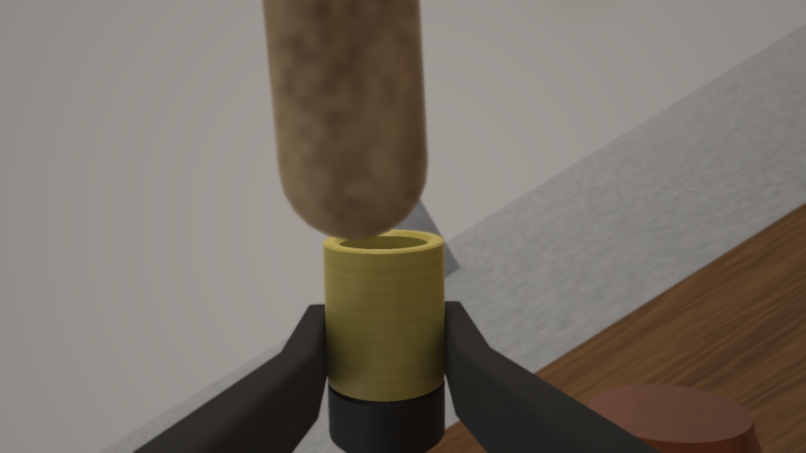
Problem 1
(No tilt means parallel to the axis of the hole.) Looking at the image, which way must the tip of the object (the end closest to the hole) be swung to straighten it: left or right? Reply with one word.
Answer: left
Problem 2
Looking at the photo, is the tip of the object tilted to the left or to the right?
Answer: To the right.
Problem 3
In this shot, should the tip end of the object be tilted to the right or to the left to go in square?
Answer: It should be tilted to the left.
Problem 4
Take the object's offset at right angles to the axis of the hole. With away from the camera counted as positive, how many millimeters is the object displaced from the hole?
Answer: -60.5 mm
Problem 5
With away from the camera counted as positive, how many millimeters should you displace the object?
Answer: 60.5 mm
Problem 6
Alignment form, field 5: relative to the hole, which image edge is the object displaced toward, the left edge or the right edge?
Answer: Left edge
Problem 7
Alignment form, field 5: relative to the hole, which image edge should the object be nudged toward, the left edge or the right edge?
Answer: Right edge
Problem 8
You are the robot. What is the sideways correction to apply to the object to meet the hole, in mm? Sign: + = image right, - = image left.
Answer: +3.2 mm
